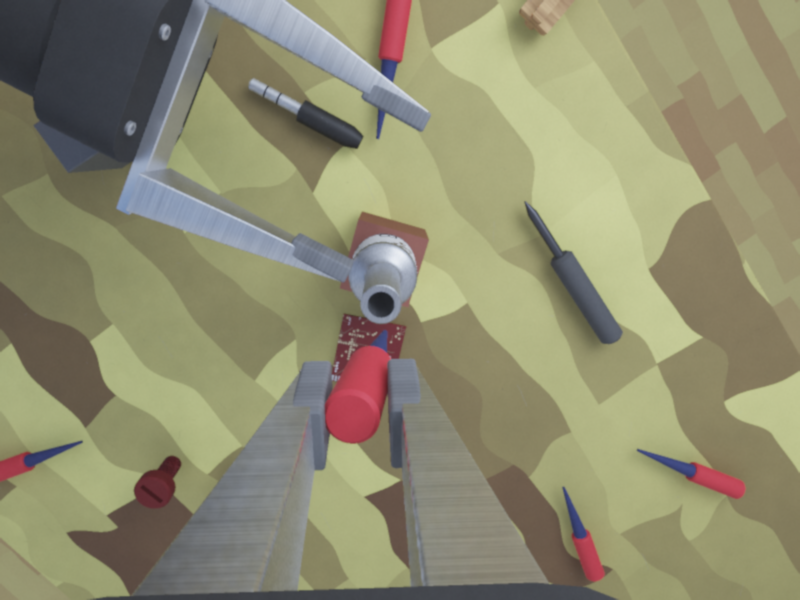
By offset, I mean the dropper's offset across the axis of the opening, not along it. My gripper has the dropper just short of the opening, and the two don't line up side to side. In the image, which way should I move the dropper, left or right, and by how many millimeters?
Left, 2 mm
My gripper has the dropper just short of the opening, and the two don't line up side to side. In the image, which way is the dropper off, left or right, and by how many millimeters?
Right, 2 mm
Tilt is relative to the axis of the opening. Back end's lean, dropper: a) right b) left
b
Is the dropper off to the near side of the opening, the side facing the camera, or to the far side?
far
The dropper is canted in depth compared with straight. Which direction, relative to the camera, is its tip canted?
Away from the camera
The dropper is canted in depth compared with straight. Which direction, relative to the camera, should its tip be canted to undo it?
Toward the camera
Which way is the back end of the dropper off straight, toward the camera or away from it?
Toward the camera, by 5°.
